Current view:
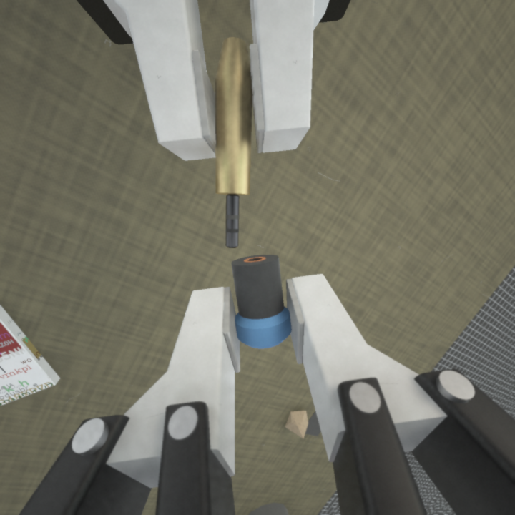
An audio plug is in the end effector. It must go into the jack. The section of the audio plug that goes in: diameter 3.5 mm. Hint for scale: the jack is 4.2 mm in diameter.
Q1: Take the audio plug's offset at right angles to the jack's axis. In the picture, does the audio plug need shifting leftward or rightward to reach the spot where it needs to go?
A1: It needs shifting rightward.

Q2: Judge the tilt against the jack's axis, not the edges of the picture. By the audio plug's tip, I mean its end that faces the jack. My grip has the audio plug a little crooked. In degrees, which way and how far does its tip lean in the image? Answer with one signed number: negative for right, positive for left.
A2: 9°
